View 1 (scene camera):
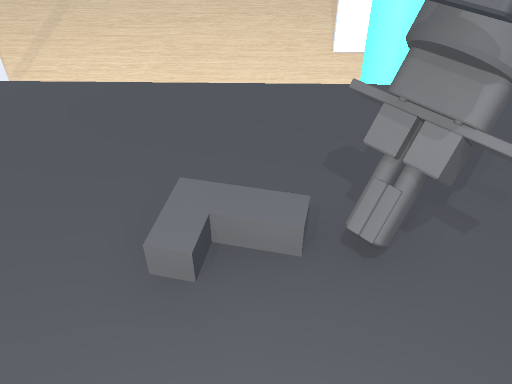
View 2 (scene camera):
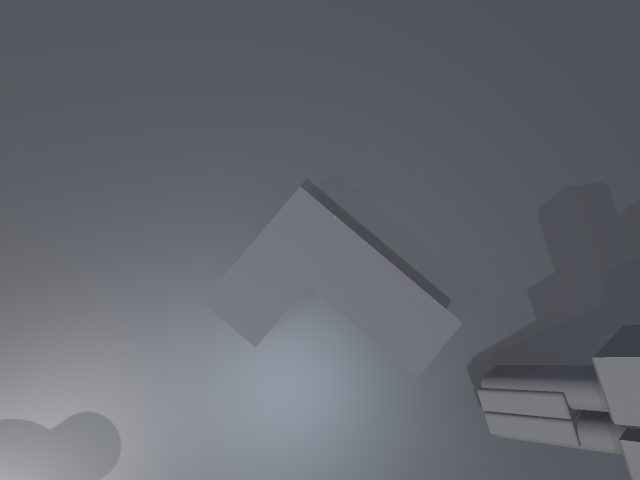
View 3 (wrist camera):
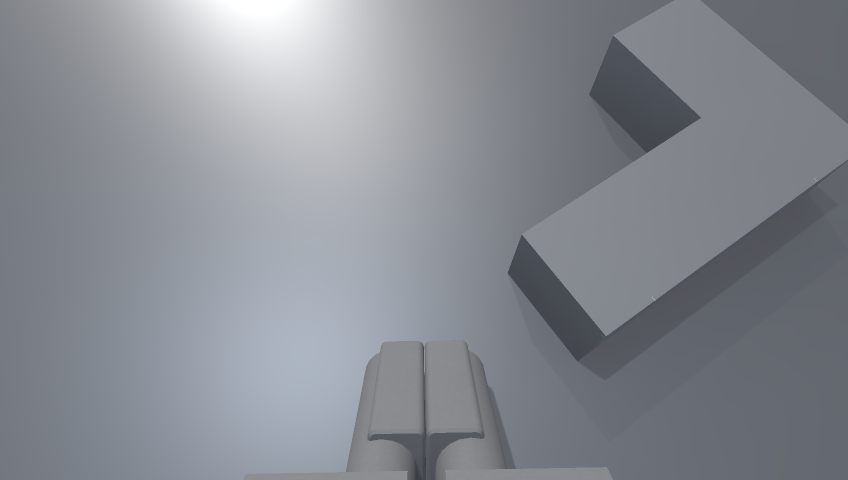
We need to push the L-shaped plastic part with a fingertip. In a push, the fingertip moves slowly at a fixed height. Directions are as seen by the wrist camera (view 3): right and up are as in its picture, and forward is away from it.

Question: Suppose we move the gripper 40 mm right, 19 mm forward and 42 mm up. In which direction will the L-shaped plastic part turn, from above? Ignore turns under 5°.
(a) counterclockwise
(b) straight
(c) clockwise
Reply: c
